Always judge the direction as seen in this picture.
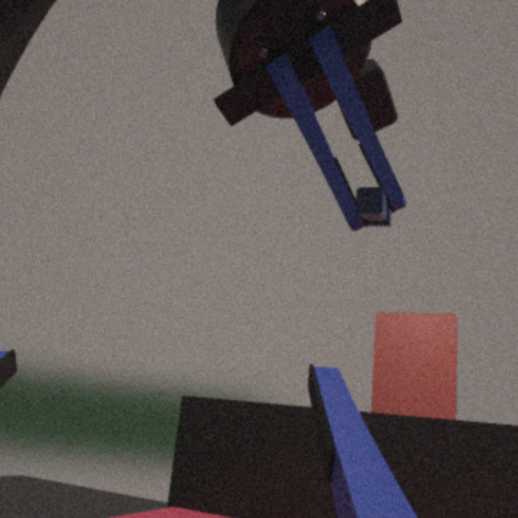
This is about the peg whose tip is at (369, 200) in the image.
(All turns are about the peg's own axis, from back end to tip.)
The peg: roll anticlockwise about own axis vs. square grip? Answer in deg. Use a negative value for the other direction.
-27
